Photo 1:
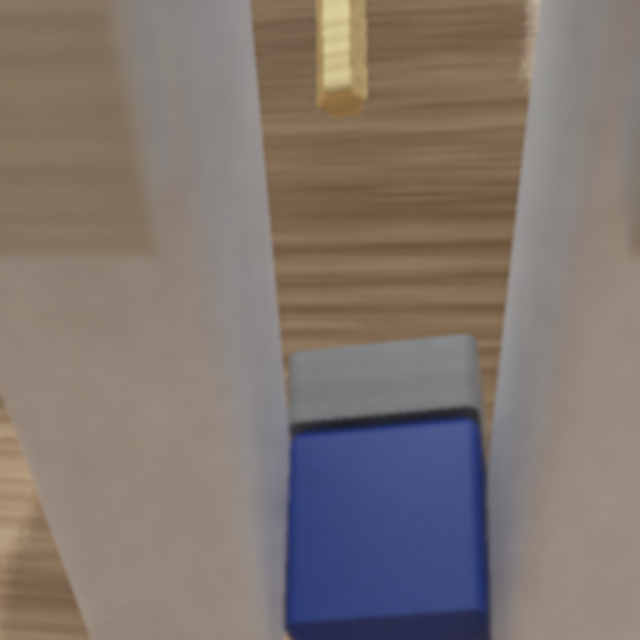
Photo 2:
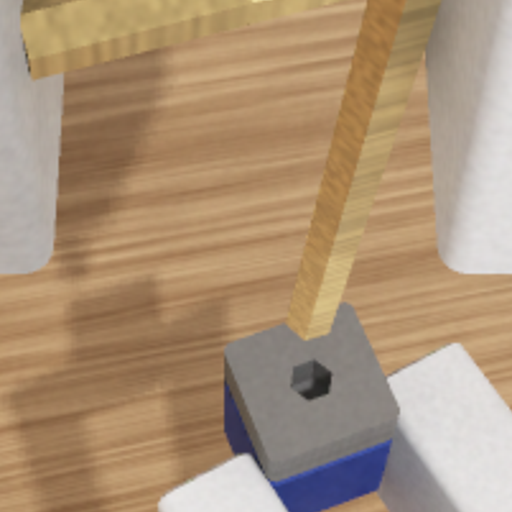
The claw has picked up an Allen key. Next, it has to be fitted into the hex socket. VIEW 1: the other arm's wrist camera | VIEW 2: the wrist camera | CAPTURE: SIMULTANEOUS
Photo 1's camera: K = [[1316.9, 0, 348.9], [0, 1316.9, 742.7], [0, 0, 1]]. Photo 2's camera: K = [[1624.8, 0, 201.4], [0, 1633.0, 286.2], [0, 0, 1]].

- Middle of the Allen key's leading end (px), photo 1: (342, 103)
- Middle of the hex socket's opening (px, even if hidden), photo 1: (392, 395)
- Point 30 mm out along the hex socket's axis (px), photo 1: (388, 104)
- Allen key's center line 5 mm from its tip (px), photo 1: (341, 53)
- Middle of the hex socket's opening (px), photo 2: (311, 380)
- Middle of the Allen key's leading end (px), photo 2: (309, 318)
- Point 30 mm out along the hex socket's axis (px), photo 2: (329, 245)
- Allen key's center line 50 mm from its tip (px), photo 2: (392, 35)
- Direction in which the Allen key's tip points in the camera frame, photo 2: [-0.03, 0.34, 0.94]
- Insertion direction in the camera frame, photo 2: [0.01, 0.43, 0.90]
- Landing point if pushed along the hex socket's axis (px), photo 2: (296, 427)
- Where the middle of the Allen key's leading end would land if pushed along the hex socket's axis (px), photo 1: (341, 368)
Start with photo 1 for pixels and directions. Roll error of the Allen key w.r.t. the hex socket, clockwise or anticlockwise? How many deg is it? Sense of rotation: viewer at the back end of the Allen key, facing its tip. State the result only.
Clockwise, 3.7°
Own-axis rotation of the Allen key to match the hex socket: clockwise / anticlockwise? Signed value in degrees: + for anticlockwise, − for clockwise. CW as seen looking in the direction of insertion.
+3.7
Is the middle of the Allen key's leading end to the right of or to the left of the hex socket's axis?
Left
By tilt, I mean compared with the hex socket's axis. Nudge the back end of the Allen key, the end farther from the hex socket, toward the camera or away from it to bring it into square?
Away from it
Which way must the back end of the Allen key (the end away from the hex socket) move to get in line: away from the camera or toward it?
Away from the camera
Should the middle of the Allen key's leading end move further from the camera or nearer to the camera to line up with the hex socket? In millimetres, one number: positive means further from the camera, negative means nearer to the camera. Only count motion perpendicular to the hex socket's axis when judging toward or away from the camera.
+3.7
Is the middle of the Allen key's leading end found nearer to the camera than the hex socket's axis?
Yes
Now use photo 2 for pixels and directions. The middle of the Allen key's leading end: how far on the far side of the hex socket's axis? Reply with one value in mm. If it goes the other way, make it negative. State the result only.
-5.3
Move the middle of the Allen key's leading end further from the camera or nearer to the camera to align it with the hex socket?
Further
